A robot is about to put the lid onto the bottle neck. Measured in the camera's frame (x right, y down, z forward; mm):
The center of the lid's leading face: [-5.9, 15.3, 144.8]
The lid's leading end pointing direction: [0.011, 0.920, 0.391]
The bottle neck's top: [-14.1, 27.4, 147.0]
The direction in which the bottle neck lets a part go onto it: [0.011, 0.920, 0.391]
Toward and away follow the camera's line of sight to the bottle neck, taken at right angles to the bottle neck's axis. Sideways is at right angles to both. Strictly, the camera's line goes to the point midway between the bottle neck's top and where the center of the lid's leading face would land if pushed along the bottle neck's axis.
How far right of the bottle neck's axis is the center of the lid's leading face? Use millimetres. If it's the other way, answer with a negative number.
+8
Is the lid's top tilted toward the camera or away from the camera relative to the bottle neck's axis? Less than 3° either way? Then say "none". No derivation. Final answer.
none
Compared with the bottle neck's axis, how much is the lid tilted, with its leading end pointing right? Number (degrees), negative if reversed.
0
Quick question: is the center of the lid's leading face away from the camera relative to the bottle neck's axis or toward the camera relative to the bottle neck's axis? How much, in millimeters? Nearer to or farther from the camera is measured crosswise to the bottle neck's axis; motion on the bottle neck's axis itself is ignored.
away, 2 mm
